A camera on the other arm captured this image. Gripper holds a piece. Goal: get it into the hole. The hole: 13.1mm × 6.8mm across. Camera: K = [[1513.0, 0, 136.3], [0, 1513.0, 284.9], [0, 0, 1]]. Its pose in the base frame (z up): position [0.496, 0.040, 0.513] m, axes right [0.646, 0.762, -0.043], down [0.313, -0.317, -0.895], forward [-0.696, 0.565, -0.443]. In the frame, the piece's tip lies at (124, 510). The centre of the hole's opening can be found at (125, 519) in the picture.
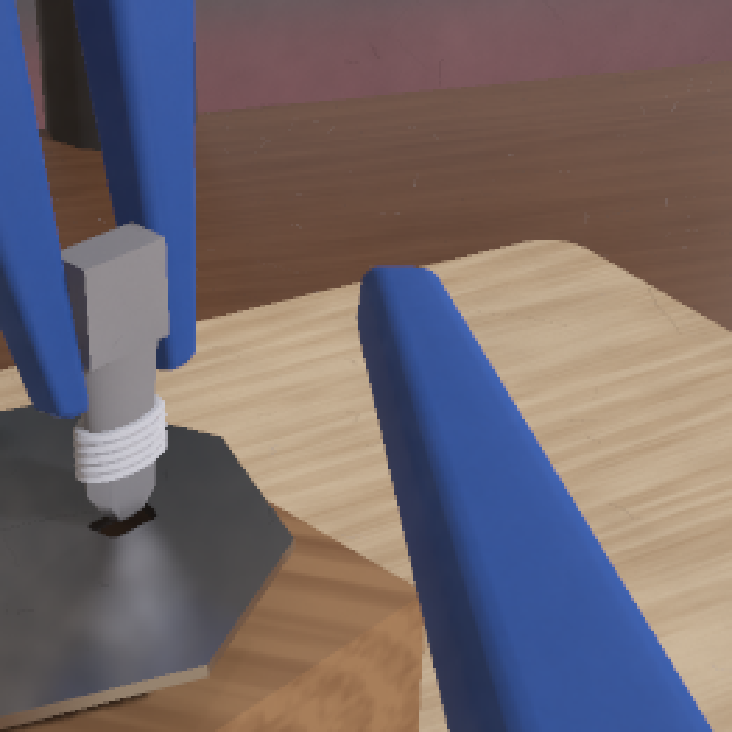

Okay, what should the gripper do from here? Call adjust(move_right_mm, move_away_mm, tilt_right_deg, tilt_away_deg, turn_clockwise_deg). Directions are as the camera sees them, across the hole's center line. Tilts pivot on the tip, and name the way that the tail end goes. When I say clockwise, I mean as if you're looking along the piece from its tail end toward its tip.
adjust(-0.1, -0.1, 0, 1, 0)
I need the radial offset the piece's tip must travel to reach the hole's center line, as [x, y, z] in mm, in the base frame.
[0.0, -0.1, 0.0]
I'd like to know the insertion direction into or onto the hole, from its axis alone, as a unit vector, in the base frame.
[0.00, 0.00, -1.00]
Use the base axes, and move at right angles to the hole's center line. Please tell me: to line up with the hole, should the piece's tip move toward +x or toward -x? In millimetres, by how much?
0.0 mm
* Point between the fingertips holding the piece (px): (117, 385)
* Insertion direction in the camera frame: [0.04, 0.90, 0.44]
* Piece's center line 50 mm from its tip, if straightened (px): (111, 262)
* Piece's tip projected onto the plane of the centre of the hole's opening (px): (125, 519)
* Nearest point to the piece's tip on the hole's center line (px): (124, 510)
